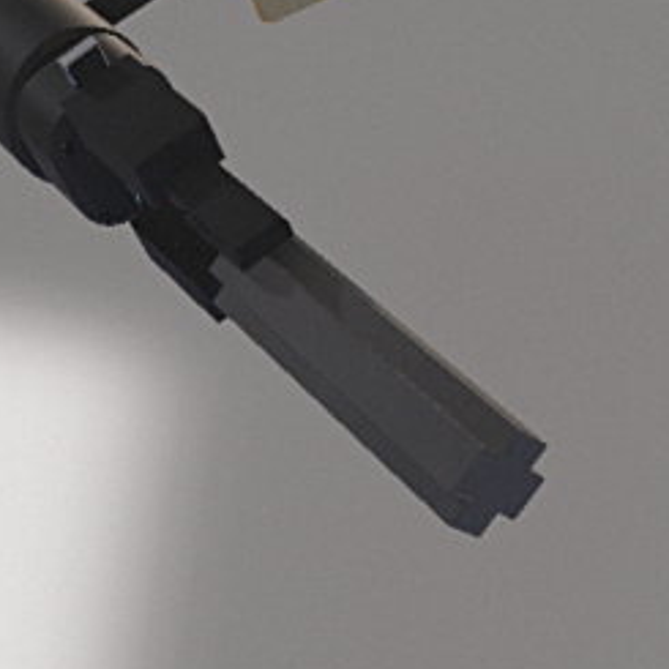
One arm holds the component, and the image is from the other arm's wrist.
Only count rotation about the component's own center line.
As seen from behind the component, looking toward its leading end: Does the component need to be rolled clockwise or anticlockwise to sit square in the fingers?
Anticlockwise
